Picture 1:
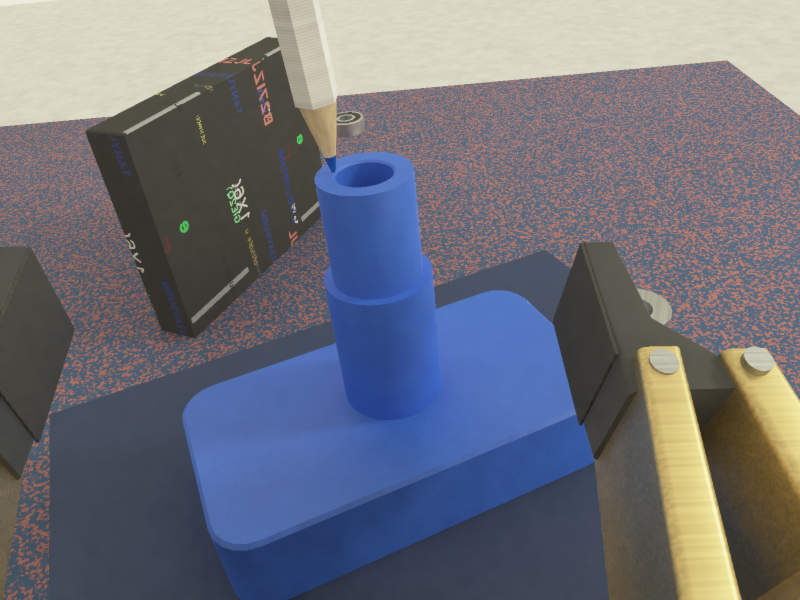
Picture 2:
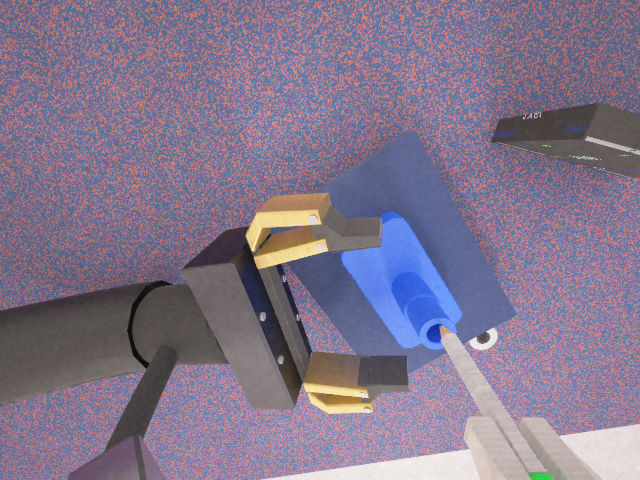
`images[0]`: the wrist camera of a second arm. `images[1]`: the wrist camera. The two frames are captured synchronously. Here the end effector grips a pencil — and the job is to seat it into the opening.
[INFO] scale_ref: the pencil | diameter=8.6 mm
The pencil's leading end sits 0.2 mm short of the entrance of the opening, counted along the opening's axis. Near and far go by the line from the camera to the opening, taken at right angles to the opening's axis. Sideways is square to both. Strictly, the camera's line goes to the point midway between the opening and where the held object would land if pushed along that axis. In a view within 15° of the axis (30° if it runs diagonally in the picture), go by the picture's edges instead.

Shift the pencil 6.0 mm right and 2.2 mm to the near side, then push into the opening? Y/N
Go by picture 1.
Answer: No. Swing the pencil's back end 3° right and 3° to the far side, pivoting on its leading end. Then make that move, and slide it straight in.
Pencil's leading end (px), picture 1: [333, 171]
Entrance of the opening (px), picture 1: [364, 172]
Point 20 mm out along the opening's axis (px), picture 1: [350, 71]
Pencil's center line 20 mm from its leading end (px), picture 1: [310, 74]
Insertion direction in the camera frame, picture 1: [0.09, 0.81, 0.58]
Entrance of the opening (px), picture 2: [437, 334]
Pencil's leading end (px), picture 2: [439, 323]
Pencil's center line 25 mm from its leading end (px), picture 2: [457, 352]
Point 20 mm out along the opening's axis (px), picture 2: [453, 358]
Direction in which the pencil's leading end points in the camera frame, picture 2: [0.06, -0.25, 0.97]
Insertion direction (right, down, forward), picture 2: [-0.01, -0.29, 0.96]
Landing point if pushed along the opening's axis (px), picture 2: [439, 323]
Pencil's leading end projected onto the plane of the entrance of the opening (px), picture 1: [333, 172]
